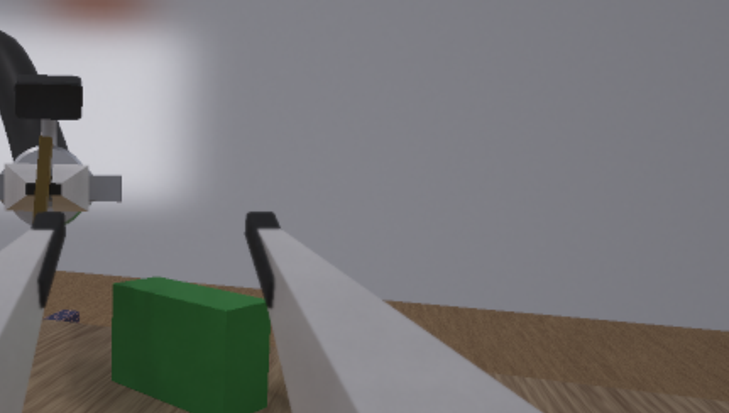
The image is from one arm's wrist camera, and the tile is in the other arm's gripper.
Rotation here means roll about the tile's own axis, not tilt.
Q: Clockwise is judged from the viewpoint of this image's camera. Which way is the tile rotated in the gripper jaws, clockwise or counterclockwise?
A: clockwise
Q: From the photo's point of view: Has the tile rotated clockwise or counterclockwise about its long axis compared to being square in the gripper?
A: clockwise
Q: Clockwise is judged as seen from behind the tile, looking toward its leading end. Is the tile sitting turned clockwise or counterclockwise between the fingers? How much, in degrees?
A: 4.7° counterclockwise
